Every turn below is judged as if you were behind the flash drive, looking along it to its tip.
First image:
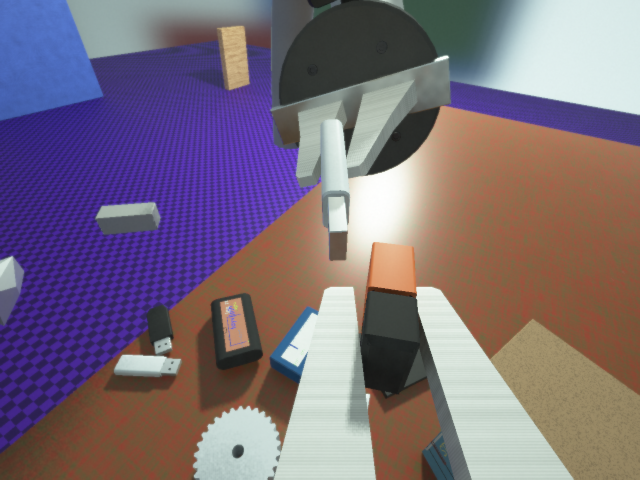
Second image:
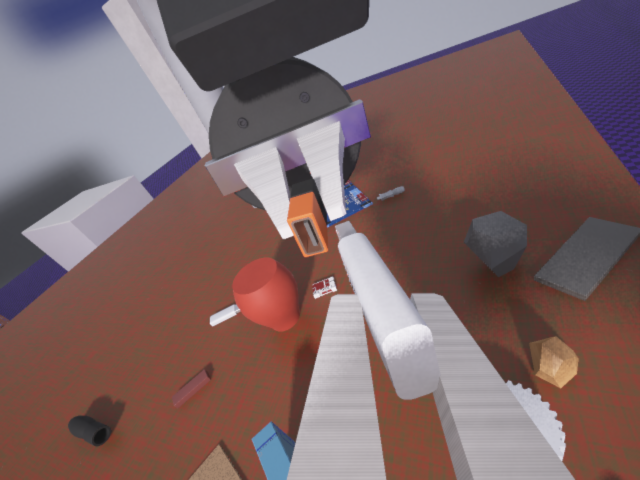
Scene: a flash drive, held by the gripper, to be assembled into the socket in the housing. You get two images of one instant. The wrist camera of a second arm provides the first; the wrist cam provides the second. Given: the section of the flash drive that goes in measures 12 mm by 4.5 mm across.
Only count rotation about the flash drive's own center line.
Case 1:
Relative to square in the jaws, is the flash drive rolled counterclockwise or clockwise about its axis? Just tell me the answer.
Counterclockwise

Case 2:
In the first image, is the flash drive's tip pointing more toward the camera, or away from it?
Toward
